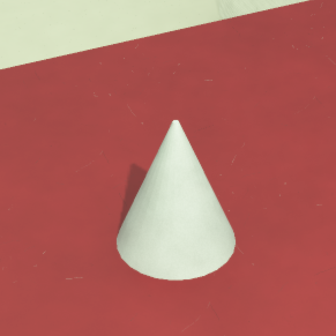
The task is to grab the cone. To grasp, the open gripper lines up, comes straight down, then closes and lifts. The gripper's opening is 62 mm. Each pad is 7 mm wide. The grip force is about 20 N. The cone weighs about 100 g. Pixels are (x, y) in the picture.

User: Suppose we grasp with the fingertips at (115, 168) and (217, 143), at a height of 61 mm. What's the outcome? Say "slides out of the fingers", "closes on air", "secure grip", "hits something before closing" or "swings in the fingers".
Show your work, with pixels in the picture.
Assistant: Way in: clear.
The fingers overlap it by 24 mm from their tips.
Width at the pads: 21 mm
Once gripped, the pads press on it about 20° from head-on.
Weight: about 100 g
Center of mass: (176, 211), 2 mm horizontally from the middle of where it's gripped
The pads can hold that.
Answer: secure grip
